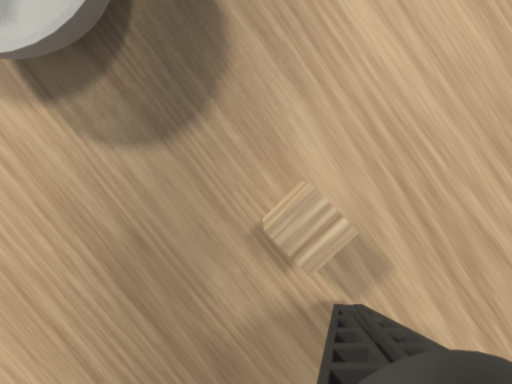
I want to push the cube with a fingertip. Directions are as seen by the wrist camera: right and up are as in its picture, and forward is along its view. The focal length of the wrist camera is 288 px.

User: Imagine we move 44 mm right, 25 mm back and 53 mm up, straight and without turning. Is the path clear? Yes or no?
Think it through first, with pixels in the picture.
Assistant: Path of the gripper's tip: (347, 316) to (486, 205)
Height above the table: 13 mm to 33 mm
Nothing is in the way.
Answer: Yes

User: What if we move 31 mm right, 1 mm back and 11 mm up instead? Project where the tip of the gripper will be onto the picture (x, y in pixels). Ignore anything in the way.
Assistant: (415, 294)
